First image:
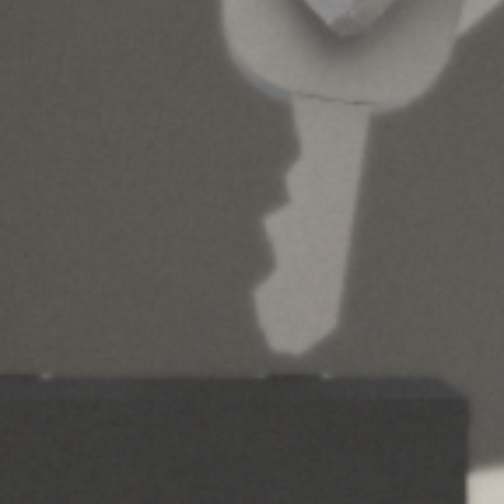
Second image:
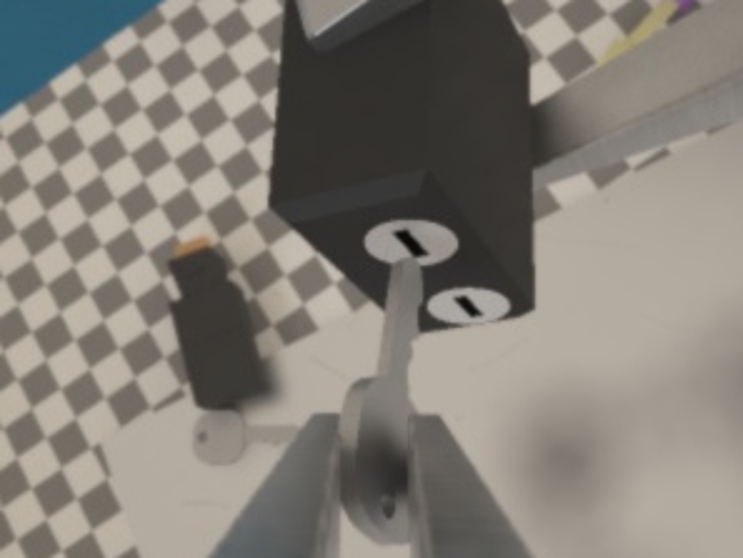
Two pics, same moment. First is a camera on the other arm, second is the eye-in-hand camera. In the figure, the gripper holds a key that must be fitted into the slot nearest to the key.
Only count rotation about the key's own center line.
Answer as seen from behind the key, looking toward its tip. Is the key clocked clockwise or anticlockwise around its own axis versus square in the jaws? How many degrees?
anticlockwise, 26.0°
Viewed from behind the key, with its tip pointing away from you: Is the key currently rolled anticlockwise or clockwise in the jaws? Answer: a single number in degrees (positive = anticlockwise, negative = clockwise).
+26.0
